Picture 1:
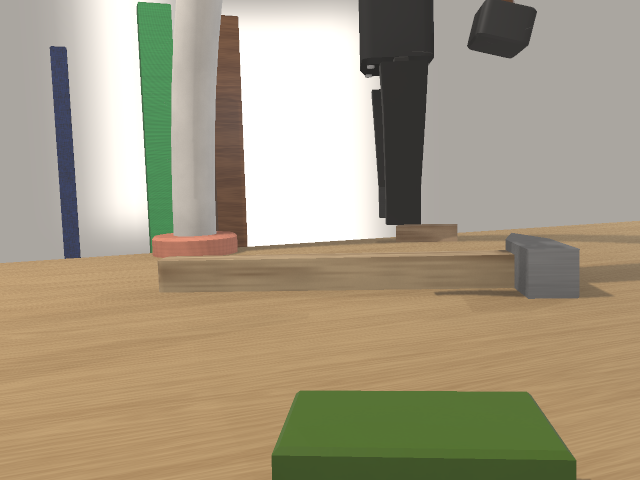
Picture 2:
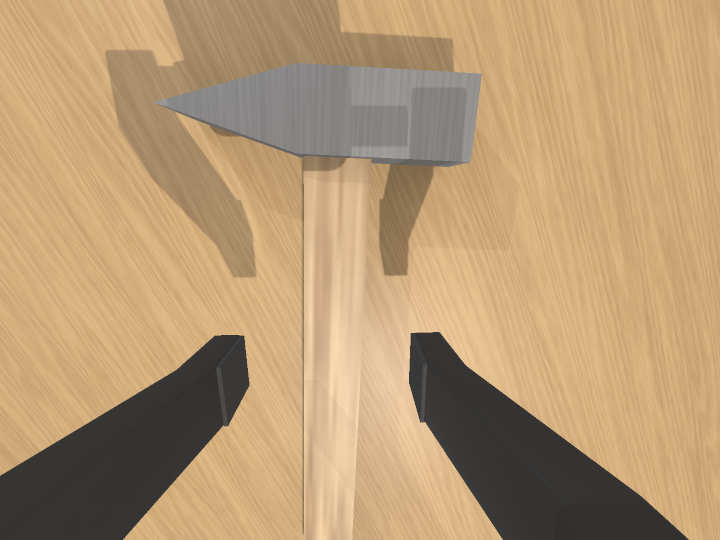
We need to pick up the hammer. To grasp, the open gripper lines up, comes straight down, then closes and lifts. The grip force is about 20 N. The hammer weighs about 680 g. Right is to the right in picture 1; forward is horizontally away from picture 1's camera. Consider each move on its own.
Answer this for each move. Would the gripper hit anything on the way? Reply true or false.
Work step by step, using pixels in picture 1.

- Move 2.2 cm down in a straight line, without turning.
Path of the gripper's tip: (398, 220) to (398, 252)
Height above the table: 4.5 cm to 2.3 cm
Nothing is in the way.
Answer: false

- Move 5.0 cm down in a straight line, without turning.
Path of the gripper's tip: (398, 220) to (399, 293)
Height above the table: 4.5 cm to -0.5 cm
After 4.6 cm, a finger hits the table at (419, 294).
Answer: true
